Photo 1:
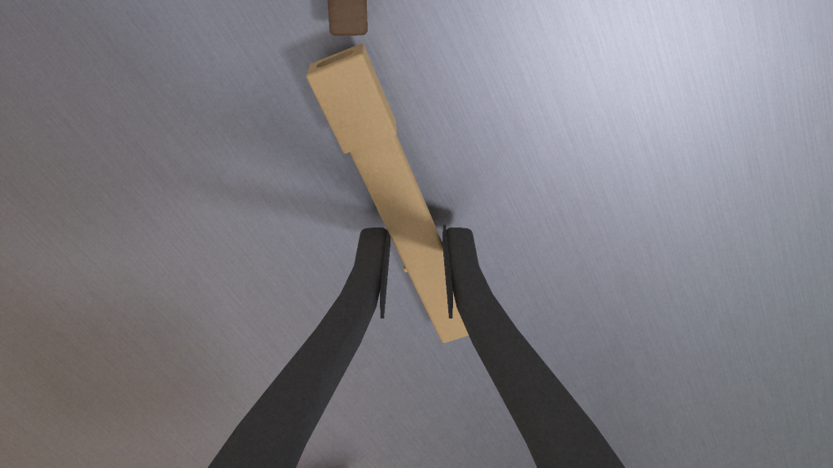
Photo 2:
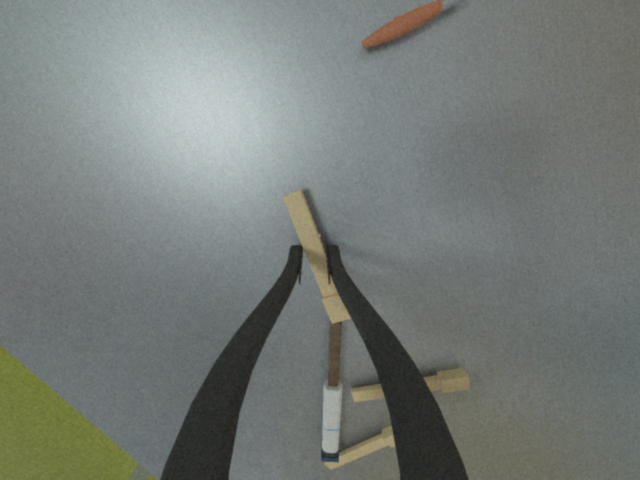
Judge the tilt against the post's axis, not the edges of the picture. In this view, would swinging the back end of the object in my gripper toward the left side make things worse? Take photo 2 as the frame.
Yes

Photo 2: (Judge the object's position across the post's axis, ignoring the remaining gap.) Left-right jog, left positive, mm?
3.1 mm

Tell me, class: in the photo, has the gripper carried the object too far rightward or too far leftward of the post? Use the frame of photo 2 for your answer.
It has carried it too far rightward.

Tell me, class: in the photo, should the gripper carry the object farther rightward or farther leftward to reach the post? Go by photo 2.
It should carry it farther leftward.
